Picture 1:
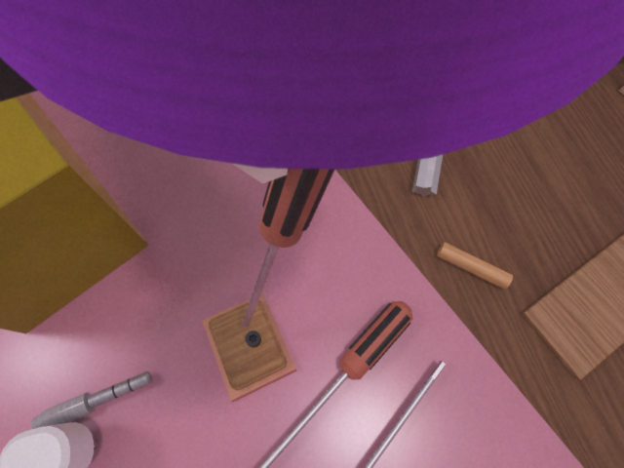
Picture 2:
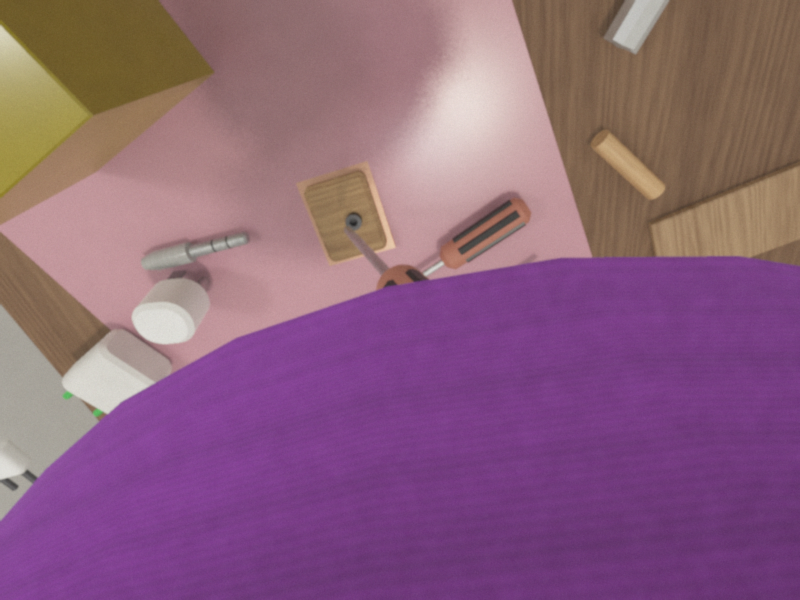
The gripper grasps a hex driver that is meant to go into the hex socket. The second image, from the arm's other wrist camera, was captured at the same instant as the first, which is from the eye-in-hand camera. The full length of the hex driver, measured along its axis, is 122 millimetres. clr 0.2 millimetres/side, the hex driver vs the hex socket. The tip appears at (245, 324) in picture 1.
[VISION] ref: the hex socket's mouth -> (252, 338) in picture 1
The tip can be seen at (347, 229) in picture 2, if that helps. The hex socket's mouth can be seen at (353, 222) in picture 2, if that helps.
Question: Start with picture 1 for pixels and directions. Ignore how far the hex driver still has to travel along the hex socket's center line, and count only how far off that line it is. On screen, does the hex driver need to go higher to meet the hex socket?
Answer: No
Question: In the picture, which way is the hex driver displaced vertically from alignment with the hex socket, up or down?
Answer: Up
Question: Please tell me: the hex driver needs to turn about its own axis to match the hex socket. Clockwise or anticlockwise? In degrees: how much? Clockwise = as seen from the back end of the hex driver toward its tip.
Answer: Can't tell exactly from this view: somewhere between 25.0 deg clockwise and 8.0 deg anticlockwise. I'd look again from closer, or from another side.
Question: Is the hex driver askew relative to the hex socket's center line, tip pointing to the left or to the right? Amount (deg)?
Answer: left, 15.4 deg
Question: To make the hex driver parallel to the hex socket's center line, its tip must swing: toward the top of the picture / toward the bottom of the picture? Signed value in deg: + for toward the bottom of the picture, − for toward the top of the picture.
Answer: -9.2
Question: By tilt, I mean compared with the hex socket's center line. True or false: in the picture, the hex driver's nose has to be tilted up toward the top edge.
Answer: True
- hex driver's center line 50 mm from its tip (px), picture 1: (264, 271)
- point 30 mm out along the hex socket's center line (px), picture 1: (243, 324)
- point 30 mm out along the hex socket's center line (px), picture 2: (346, 246)
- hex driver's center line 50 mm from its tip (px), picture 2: (375, 261)
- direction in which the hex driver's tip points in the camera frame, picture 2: [-0.29, -0.34, 0.89]
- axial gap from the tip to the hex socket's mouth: 18 mm
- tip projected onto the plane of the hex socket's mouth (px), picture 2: (351, 216)
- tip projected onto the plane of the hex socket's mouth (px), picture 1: (251, 332)
